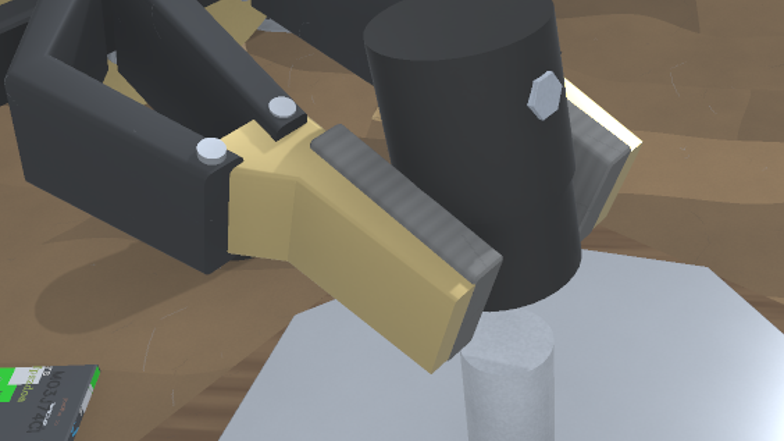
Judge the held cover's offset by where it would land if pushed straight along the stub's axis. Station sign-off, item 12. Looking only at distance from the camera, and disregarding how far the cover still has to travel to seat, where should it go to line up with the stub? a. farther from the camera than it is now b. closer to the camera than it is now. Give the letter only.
a

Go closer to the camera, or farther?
Farther.

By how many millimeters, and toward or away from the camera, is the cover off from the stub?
5.4 mm toward the camera.

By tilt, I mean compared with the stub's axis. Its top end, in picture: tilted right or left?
left

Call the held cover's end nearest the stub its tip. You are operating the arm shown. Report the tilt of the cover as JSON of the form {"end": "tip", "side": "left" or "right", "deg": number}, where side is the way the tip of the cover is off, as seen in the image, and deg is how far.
{"end": "tip", "side": "right", "deg": 6}

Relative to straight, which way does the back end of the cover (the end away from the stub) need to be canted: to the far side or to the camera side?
Camera side

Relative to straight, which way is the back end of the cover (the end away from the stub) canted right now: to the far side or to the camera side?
Far side

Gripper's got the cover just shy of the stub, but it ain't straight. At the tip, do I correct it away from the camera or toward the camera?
Away
